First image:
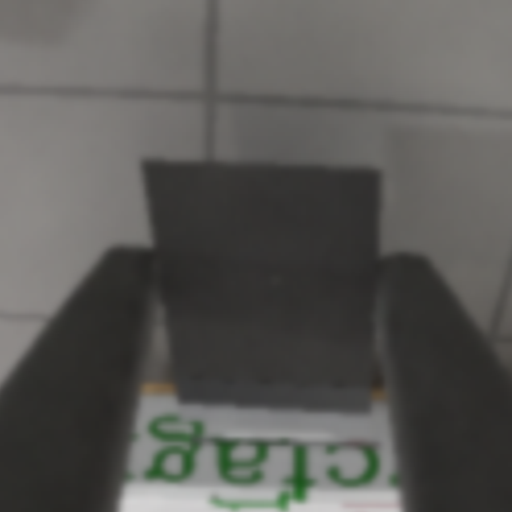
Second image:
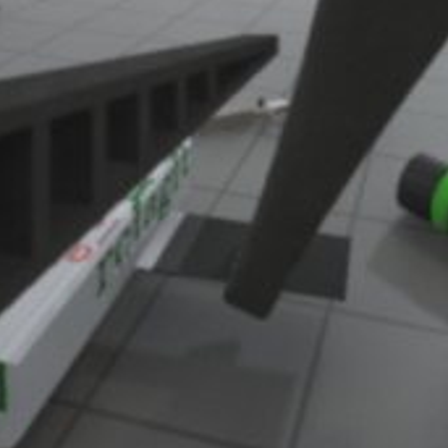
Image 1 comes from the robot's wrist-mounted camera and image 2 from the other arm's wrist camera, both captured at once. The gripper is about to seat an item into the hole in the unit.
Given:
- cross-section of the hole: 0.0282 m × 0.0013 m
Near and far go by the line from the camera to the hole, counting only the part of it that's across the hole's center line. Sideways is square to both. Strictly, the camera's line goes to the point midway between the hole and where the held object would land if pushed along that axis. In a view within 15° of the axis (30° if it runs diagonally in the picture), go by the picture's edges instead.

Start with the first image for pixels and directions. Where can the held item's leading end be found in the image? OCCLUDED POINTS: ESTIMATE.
(274, 425)
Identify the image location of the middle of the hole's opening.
(285, 440)
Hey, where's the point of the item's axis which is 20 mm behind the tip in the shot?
(269, 334)
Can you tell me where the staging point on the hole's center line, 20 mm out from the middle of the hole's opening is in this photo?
(290, 354)
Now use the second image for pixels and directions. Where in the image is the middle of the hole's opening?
(140, 237)
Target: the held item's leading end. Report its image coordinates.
(154, 237)
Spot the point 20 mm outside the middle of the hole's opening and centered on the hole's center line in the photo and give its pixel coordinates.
(217, 251)
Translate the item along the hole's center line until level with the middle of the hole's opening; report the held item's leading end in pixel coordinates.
(142, 235)
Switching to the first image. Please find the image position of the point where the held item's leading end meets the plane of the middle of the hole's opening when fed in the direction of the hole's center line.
(274, 437)
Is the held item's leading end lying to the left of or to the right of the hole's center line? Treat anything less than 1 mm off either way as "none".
Left
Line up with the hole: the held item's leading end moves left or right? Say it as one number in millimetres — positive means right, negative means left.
1.8
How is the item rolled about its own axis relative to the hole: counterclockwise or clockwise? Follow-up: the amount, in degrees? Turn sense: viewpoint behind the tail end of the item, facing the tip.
5 degrees clockwise
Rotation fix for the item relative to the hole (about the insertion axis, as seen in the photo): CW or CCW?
CCW
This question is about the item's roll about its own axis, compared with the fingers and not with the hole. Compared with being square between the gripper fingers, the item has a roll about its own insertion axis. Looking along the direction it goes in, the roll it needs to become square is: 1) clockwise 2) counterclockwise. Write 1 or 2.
2
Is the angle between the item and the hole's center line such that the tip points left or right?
Right
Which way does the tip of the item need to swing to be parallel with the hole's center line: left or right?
Left
